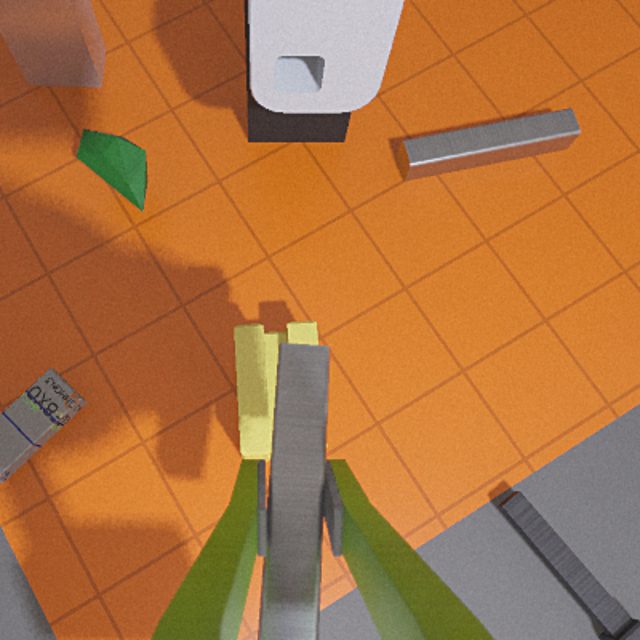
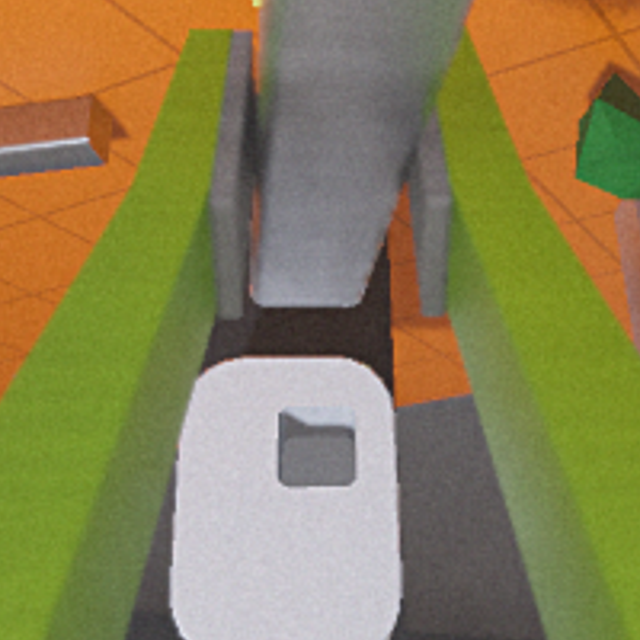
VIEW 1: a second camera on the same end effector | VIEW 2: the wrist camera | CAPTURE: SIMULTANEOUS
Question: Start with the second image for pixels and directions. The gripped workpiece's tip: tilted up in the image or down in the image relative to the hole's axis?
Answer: up

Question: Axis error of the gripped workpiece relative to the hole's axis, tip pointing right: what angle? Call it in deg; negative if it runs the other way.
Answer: -4

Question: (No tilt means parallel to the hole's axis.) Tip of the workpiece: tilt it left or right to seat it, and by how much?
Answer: Right by 4°

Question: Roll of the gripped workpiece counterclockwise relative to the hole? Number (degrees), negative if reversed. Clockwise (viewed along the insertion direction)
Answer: 0
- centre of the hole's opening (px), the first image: (298, 75)
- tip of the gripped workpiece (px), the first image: (303, 354)
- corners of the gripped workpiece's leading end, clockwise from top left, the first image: (279, 342), (331, 346), (325, 365), (277, 361)
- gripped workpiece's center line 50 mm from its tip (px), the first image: (292, 550)
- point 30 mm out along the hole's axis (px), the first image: (300, 167)
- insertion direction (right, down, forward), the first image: [0.00, -0.98, 0.21]
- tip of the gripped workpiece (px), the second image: (306, 250)
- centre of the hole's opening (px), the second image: (317, 445)
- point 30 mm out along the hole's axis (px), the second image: (314, 395)
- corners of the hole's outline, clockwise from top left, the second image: (278, 406), (355, 405), (357, 486), (276, 487)
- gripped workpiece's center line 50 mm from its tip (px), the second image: (340, 67)
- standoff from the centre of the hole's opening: 84.5 mm
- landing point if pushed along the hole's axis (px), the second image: (317, 441)
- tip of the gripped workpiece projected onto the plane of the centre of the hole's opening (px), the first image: (298, 77)

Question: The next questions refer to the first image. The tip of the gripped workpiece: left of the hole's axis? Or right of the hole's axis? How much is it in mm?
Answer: left, 0.1 mm

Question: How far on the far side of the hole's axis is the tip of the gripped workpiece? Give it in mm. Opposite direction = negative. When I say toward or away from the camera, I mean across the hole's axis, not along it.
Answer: 0.7
